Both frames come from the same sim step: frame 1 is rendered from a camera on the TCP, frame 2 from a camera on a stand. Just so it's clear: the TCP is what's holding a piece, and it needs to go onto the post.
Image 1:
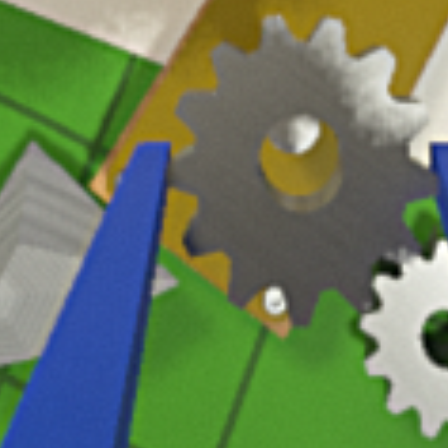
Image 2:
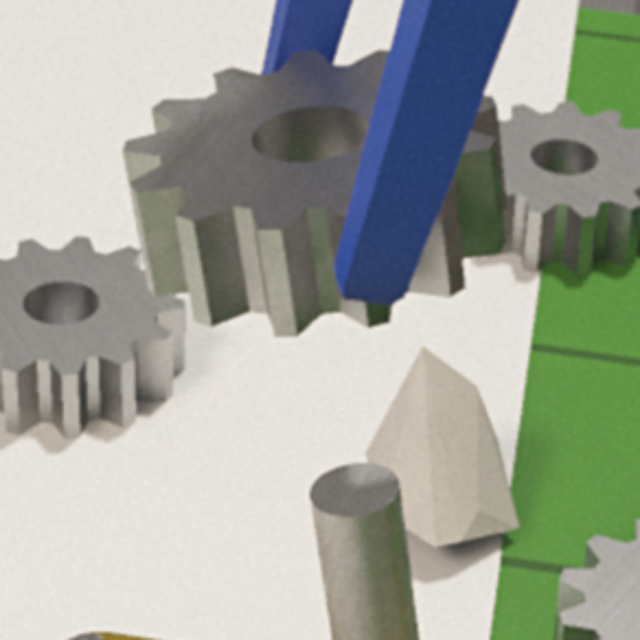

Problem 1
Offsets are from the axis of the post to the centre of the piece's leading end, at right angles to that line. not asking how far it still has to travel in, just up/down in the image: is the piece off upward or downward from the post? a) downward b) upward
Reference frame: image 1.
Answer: a

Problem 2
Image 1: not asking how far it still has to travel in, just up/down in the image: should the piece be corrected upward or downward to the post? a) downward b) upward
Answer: b
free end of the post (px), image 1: (291, 122)
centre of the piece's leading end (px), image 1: (298, 150)
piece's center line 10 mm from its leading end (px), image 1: (301, 159)
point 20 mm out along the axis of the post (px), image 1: (295, 134)
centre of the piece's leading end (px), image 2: (325, 236)
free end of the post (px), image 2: (354, 489)
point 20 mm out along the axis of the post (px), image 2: (334, 350)
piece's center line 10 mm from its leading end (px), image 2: (314, 159)
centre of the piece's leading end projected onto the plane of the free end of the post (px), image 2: (360, 488)
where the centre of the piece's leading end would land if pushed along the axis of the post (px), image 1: (291, 126)
